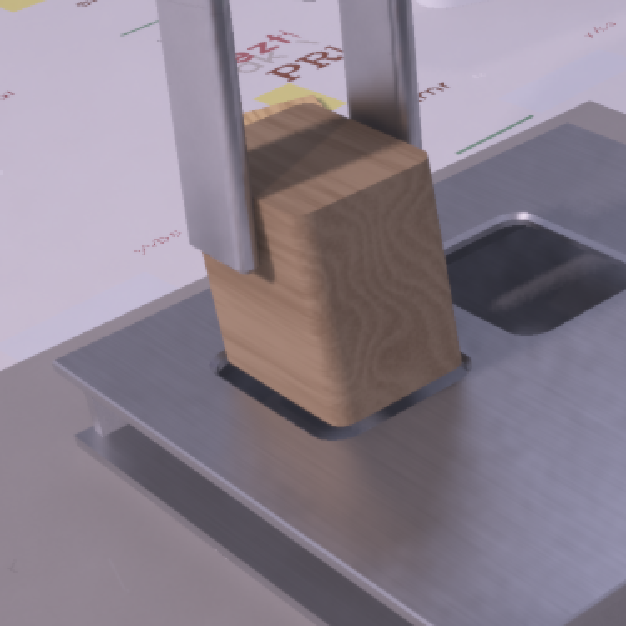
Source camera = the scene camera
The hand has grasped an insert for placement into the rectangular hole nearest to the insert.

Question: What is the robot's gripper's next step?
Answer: It's lined up and straight, so slide it straight in.

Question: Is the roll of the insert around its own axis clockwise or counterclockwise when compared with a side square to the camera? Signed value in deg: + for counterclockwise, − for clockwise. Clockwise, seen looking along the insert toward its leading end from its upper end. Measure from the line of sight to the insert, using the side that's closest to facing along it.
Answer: 30

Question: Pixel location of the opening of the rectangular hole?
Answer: (339, 364)

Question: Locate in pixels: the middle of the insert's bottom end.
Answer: (343, 358)

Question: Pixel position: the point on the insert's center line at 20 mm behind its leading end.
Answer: (323, 261)

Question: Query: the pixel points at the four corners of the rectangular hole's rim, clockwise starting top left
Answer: (204, 362), (344, 293), (478, 365), (334, 444)

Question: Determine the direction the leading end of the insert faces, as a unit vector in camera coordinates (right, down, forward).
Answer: [0.09, 0.85, 0.51]

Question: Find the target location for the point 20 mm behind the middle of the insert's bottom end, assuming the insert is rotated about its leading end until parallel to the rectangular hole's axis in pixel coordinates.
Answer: (323, 261)

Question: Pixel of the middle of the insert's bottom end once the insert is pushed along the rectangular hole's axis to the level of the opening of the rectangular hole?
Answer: (344, 366)
